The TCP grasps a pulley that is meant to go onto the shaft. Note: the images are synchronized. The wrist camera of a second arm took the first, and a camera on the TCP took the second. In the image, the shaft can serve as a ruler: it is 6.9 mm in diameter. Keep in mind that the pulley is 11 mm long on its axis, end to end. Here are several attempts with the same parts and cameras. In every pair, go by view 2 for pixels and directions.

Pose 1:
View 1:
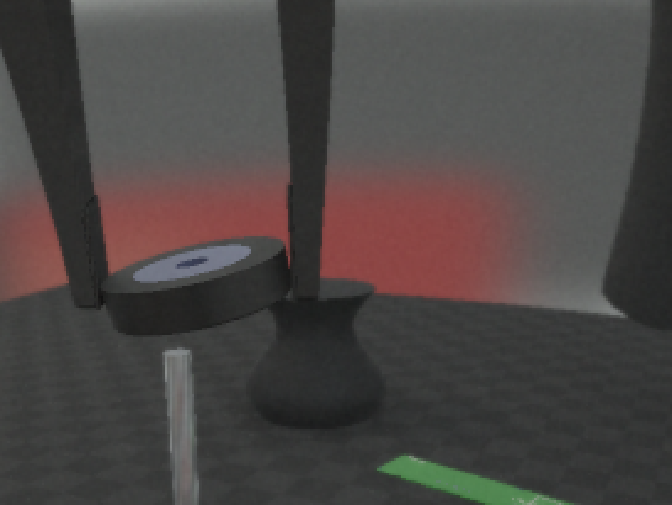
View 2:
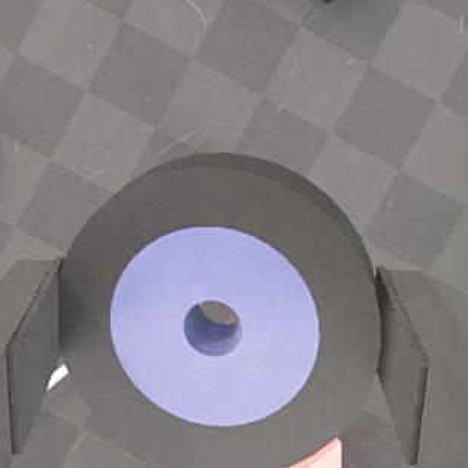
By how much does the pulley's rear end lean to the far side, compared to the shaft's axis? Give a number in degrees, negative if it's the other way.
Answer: 6
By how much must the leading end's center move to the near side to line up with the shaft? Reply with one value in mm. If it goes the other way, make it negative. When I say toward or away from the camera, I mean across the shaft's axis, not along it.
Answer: -3.2
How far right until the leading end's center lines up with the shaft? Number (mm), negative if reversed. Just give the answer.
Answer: -6.3
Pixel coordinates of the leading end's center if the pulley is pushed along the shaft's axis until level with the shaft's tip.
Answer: [224, 277]
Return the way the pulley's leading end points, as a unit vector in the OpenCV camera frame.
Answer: [0.15, -0.18, 0.97]
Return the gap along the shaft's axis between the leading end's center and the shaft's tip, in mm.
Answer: 11.5

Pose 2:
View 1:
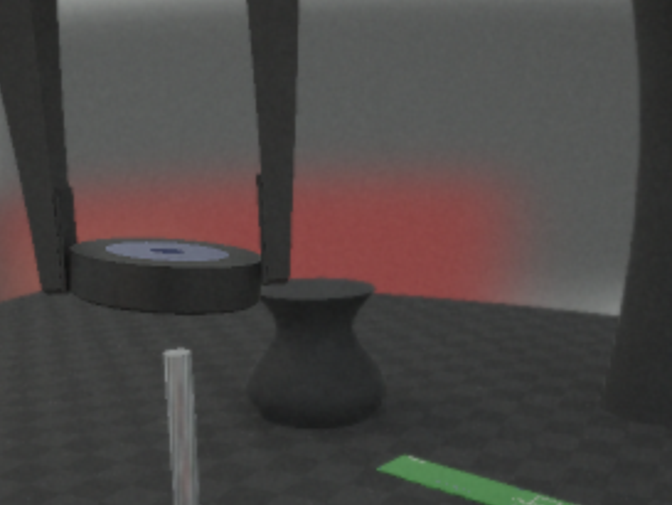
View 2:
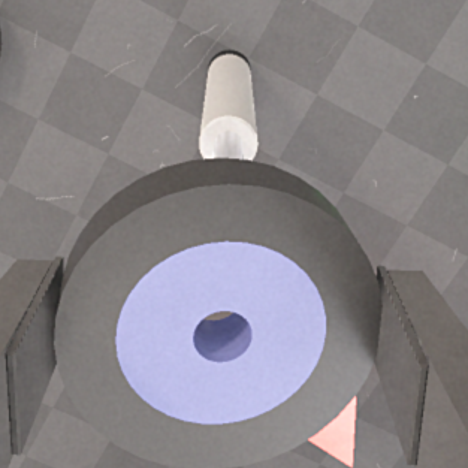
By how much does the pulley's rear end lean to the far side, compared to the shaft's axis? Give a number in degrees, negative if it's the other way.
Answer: 0
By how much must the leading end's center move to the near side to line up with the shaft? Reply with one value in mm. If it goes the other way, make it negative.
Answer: 1.6
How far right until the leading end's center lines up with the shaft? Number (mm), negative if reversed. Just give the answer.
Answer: 1.8
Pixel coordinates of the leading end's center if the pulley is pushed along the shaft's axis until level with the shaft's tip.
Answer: [216, 251]
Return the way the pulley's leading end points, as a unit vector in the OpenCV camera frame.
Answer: [-0.12, -0.32, 0.94]
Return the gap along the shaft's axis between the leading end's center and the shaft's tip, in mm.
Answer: 15.0

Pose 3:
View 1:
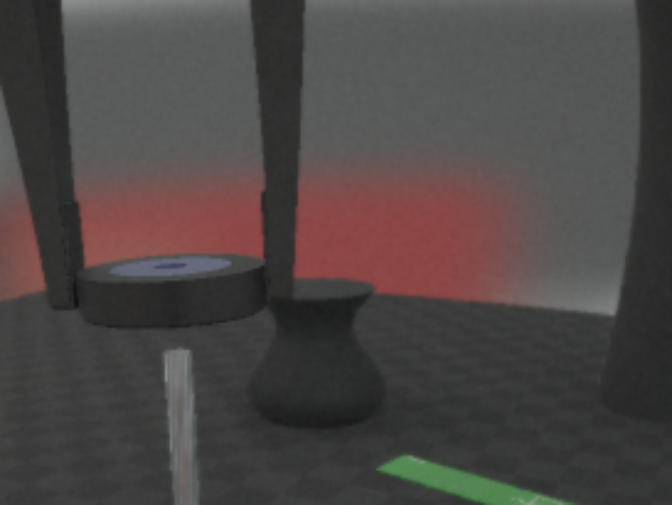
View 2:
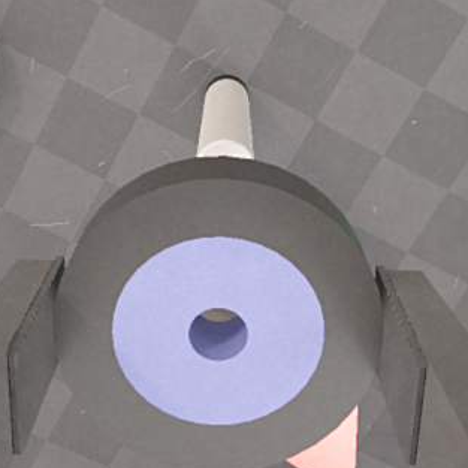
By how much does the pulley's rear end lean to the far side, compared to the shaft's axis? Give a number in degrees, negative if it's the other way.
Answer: 0
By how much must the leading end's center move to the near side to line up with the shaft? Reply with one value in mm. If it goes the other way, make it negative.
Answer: -0.4
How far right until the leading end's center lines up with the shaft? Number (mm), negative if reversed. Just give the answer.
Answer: 0.2
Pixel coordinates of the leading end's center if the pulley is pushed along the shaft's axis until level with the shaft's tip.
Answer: [220, 265]
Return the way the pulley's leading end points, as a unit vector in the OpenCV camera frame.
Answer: [0.00, -0.28, 0.96]
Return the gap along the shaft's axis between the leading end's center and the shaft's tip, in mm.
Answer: 10.8
